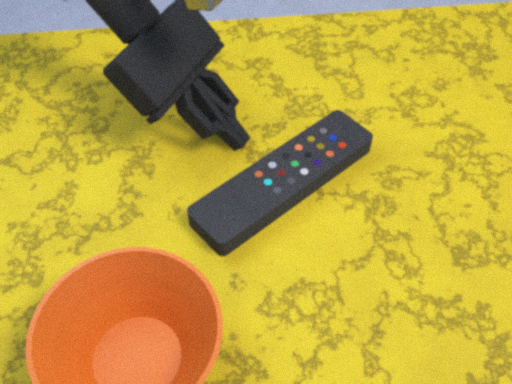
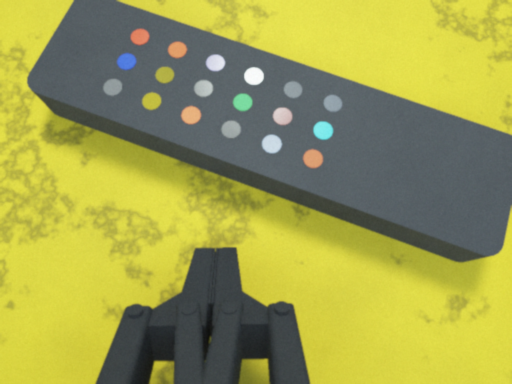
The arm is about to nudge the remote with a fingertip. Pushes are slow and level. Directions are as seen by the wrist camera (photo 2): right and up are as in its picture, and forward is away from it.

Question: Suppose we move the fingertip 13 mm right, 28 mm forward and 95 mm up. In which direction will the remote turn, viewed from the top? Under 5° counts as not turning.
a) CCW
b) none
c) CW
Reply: c

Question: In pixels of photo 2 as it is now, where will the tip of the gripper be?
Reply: (253, 35)

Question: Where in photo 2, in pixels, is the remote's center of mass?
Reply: (271, 124)

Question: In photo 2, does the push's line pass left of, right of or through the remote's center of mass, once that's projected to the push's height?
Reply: Left of it

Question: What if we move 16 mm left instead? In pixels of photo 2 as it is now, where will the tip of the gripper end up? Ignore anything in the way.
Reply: (173, 263)

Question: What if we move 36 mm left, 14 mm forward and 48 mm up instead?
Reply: (130, 137)
